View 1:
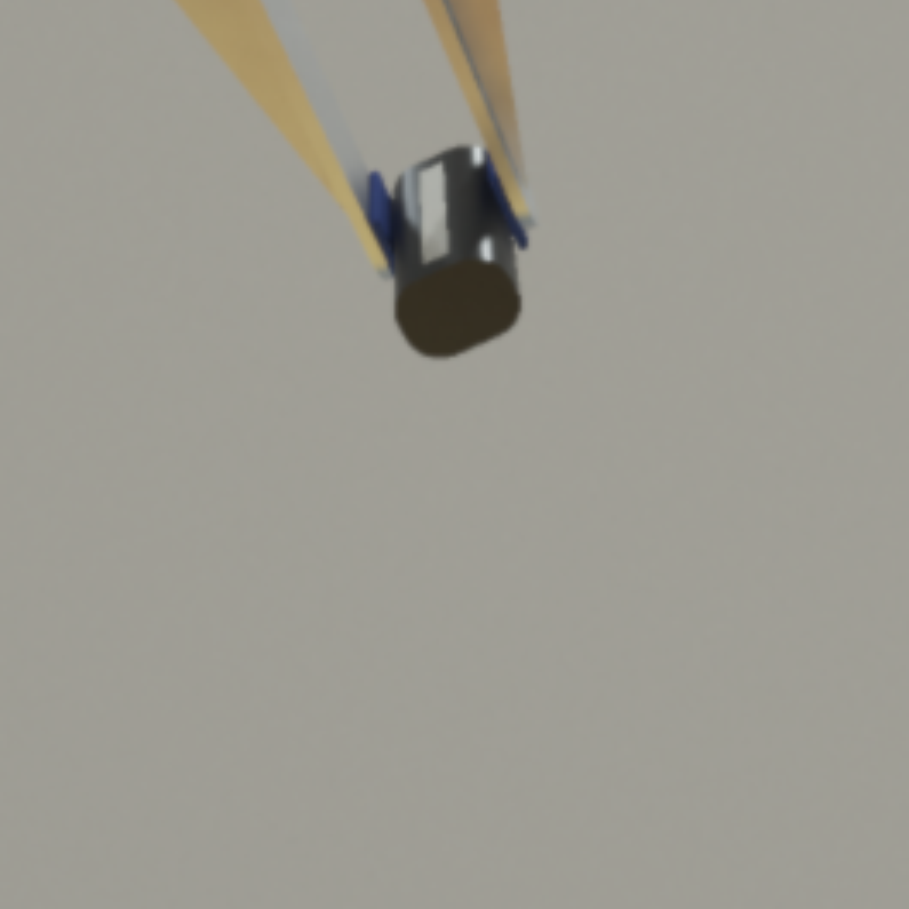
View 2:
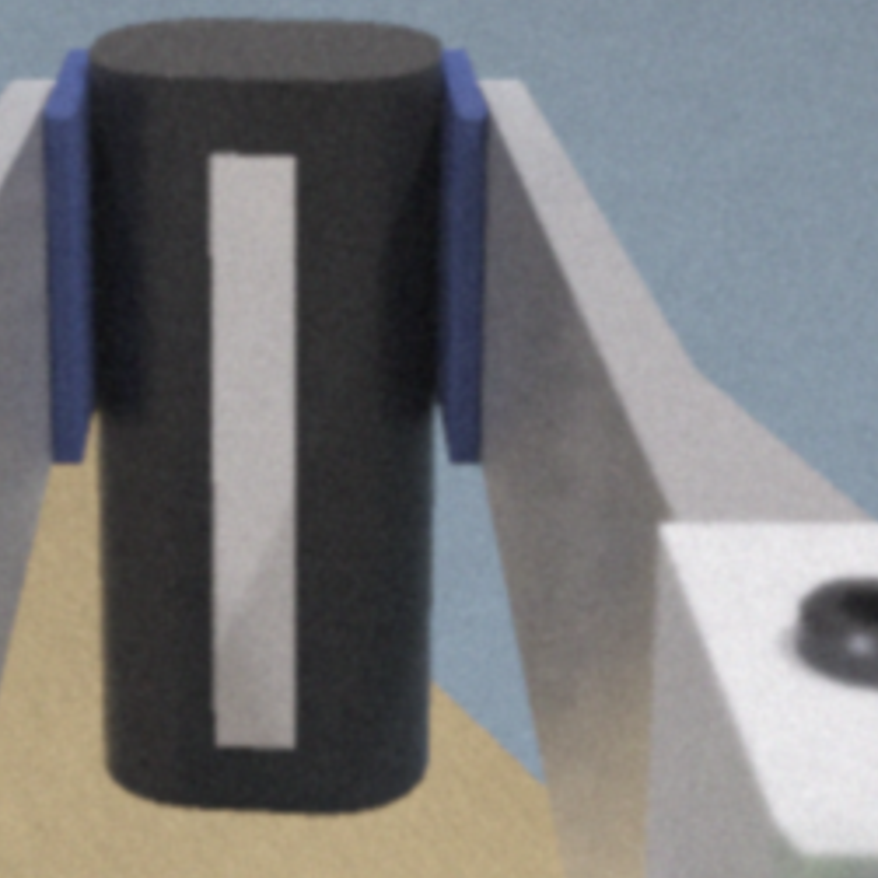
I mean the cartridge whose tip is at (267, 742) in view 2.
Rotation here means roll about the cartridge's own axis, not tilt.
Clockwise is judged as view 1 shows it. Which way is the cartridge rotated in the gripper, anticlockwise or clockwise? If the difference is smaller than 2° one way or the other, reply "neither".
anticlockwise

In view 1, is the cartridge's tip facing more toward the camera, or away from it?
toward
